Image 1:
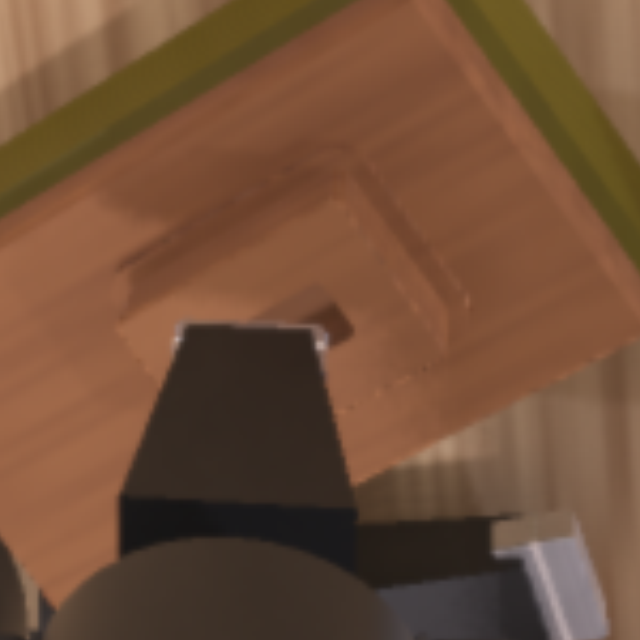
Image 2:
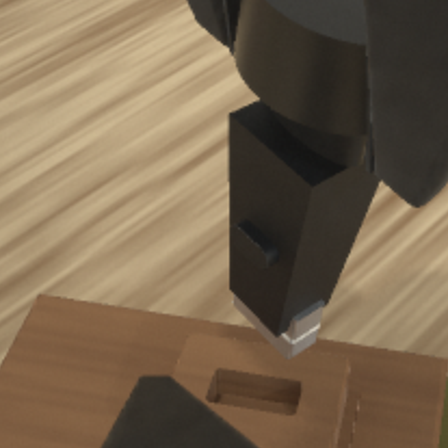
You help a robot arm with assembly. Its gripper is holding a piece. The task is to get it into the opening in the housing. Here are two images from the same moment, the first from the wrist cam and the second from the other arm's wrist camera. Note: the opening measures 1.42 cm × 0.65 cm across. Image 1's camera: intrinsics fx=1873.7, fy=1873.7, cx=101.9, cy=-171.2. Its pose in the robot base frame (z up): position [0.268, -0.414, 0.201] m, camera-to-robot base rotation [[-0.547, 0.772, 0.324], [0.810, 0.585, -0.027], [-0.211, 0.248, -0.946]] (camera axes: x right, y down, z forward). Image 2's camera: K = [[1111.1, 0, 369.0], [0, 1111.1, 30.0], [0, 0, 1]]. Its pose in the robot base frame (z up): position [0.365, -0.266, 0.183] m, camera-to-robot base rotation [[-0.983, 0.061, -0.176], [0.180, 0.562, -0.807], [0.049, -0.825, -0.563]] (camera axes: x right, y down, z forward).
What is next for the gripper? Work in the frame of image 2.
Swing the piece's back end 7.6° left, pivoting on its leading end. Twist it 36.1° counterclockwise, as seen from its back end. Shift the piece 3 mm left and 4 mm towards the camera. Then push it straight in.
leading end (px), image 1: (250, 349)
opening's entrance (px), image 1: (278, 340)
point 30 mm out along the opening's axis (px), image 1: (233, 527)
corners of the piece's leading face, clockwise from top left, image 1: (180, 318), (321, 324), (320, 381), (179, 374)
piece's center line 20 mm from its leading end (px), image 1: (243, 460)
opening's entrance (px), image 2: (254, 391)
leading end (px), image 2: (273, 323)
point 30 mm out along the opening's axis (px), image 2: (253, 253)
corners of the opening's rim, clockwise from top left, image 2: (215, 367), (304, 381), (295, 416), (204, 401)
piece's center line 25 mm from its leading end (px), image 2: (297, 207)
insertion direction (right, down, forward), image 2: [-0.05, 0.82, 0.56]
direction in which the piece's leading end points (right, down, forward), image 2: [-0.18, 0.80, 0.57]
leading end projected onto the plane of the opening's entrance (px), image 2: (273, 368)
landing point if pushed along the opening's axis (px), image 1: (265, 293)
